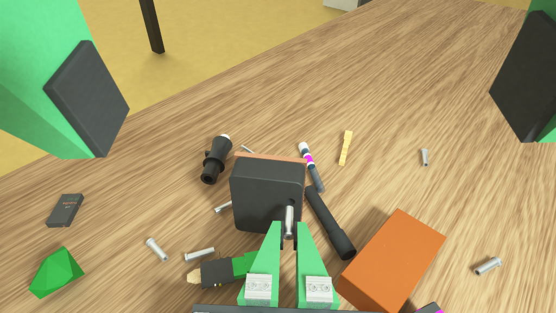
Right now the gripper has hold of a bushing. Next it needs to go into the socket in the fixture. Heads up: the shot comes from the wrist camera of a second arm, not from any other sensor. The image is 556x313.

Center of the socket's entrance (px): (290, 201)
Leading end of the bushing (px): (289, 208)
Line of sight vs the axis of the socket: 50 degrees
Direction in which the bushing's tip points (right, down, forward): [0.04, -0.74, 0.67]
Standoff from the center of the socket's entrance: 0.0098 m
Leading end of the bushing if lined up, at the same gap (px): (289, 210)
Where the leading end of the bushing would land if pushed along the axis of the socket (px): (290, 199)
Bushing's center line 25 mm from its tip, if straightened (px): (285, 232)

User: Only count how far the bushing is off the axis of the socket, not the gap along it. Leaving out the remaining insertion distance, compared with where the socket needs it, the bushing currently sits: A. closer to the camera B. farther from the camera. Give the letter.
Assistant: A

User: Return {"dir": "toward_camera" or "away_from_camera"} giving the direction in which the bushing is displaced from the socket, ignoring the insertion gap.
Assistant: {"dir": "toward_camera"}

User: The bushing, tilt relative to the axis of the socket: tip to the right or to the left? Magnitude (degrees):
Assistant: Left, 7 degrees

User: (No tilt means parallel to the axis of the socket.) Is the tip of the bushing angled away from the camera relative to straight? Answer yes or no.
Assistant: no
